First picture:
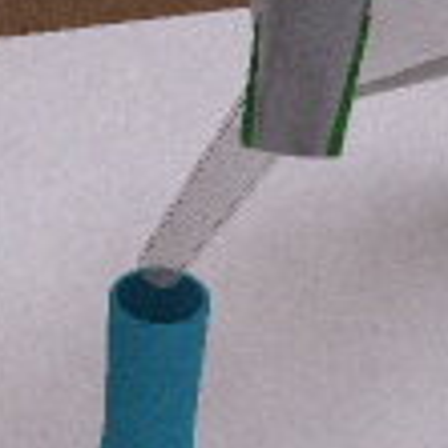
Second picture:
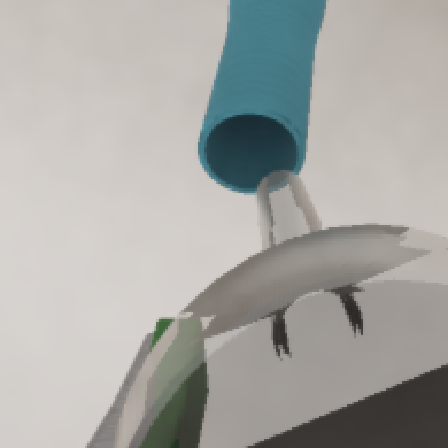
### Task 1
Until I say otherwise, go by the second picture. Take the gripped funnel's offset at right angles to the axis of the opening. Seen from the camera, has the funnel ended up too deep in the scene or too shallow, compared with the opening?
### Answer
Too shallow

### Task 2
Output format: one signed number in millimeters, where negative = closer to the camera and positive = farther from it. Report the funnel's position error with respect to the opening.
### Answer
-2

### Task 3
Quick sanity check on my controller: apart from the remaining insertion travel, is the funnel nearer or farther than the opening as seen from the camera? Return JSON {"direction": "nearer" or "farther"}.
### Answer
{"direction": "nearer"}

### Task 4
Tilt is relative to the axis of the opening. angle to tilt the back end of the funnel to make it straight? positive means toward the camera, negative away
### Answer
-24°

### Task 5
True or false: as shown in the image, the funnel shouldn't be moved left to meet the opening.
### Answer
False

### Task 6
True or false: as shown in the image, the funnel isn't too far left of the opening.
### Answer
True

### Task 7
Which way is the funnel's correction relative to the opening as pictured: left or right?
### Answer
Left

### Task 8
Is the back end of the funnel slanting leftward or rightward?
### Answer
It slants rightward.

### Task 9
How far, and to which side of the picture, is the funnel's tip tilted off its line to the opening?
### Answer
7° to the left
